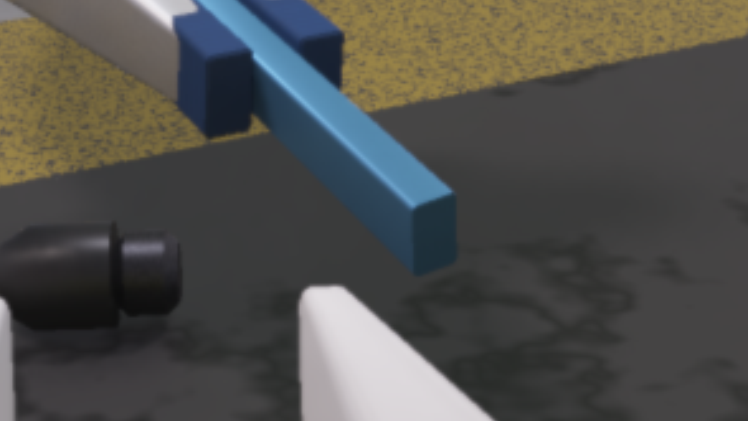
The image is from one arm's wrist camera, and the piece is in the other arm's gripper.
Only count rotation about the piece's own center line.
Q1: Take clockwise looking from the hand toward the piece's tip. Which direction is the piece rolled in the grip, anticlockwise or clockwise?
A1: clockwise
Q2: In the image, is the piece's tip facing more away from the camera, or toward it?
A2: toward
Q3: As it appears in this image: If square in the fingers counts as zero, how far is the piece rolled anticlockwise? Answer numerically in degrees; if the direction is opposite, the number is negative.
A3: 7
